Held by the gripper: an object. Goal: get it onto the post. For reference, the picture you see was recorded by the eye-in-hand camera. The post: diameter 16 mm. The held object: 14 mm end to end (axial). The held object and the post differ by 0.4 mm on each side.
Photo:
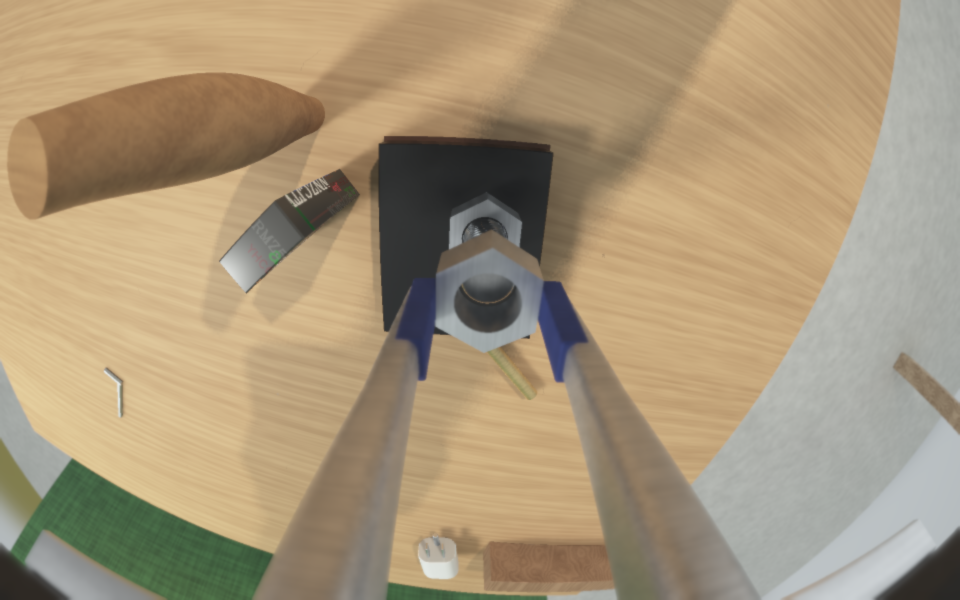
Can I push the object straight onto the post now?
Yes. It's lined up and straight, so guide it straight on.
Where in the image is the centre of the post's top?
(488, 279)
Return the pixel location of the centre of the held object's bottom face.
(487, 280)
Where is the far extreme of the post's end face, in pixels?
(490, 302)
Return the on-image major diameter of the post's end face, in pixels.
52 px
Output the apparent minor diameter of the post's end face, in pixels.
47 px
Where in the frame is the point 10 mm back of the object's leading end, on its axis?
(487, 297)
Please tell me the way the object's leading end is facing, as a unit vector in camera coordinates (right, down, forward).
[0.00, -0.49, 0.87]
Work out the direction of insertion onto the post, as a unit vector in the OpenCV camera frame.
[-0.02, -0.46, 0.89]
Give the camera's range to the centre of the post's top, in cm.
10.9 cm
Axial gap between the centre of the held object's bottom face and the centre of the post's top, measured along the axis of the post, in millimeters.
1 mm
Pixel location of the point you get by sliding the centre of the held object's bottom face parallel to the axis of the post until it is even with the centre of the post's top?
(487, 279)
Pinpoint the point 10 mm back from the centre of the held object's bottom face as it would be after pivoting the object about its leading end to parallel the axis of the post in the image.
(488, 296)
